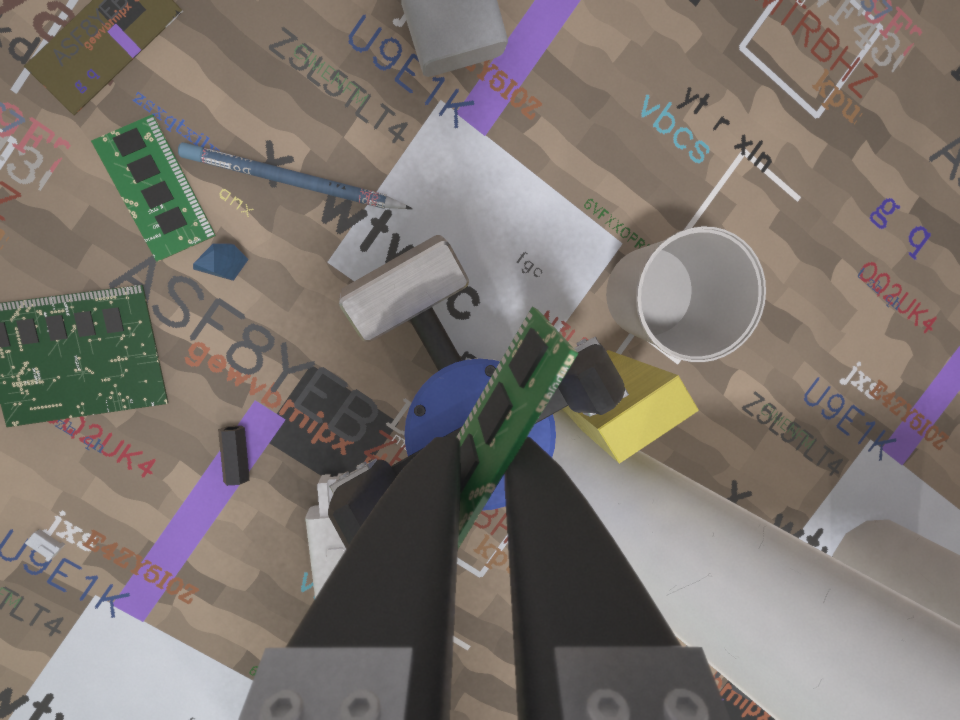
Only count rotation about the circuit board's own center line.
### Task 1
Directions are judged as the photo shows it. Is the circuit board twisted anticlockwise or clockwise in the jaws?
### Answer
clockwise
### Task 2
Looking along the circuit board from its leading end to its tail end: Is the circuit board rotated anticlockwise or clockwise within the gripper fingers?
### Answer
anticlockwise
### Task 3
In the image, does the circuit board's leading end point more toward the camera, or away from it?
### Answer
away
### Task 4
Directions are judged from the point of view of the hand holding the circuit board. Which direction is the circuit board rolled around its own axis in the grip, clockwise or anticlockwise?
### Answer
clockwise
